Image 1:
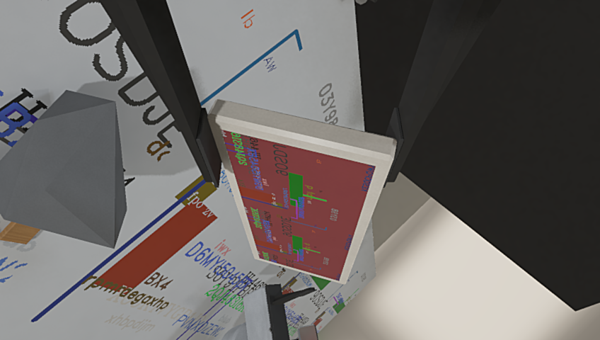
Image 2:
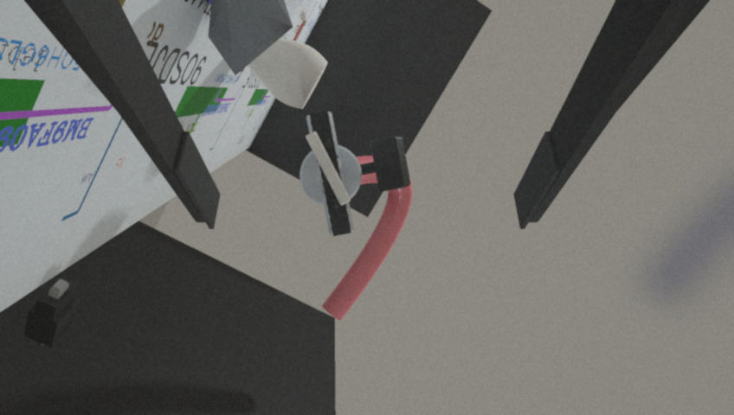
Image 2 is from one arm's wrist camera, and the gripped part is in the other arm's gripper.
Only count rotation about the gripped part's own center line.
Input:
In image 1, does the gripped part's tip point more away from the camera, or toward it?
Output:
away
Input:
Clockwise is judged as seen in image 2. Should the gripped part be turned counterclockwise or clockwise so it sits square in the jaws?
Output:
clockwise
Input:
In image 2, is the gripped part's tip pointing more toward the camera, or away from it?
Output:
toward
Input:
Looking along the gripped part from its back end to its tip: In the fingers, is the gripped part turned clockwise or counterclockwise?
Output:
clockwise
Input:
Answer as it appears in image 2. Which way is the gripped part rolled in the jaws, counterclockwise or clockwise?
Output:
counterclockwise
